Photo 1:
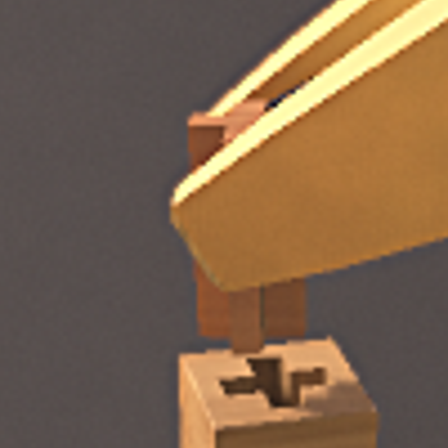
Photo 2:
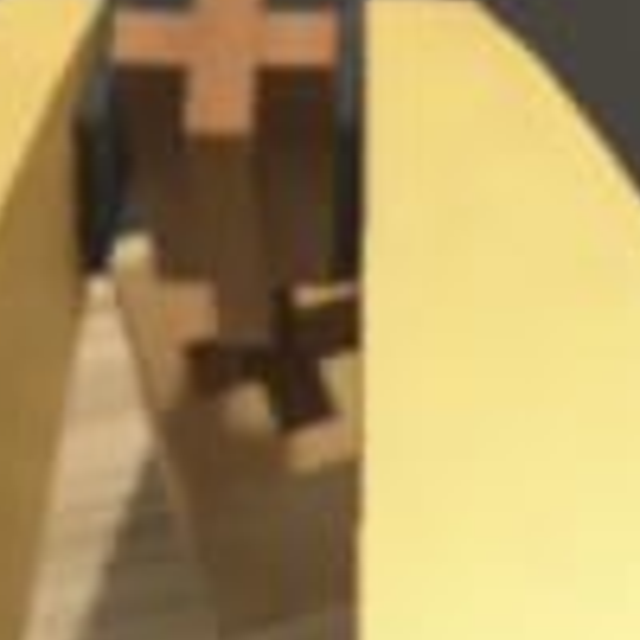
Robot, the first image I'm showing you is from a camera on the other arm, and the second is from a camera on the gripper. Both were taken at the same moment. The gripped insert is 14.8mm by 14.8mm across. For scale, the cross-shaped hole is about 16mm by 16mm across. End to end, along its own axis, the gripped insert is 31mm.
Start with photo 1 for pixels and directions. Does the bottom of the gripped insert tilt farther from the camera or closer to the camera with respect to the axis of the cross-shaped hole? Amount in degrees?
0.5° farther
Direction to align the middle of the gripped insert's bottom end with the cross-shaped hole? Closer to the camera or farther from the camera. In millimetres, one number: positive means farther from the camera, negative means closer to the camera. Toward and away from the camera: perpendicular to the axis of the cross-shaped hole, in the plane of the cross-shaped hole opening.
1.9
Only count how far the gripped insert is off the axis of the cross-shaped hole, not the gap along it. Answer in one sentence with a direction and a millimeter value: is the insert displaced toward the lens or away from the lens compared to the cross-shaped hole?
It is displaced 1.9 mm toward the lens.
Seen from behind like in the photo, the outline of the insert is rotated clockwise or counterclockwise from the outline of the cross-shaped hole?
clockwise
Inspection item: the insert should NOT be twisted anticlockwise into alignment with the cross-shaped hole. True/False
False
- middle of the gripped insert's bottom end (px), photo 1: [253, 331]
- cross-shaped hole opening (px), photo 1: [276, 381]
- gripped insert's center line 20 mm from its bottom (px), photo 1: [248, 199]
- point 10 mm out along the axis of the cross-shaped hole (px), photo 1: [276, 318]
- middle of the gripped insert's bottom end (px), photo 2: [250, 262]
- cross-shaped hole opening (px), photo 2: [280, 344]
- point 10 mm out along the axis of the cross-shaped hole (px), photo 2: [275, 292]
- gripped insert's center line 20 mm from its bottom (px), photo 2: [234, 128]
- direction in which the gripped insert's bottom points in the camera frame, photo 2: [0.00, 0.55, 0.83]
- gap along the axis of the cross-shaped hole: 8.9 mm
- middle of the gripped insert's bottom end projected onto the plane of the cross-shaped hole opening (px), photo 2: [255, 310]
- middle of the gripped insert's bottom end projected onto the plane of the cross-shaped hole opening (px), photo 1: [253, 387]
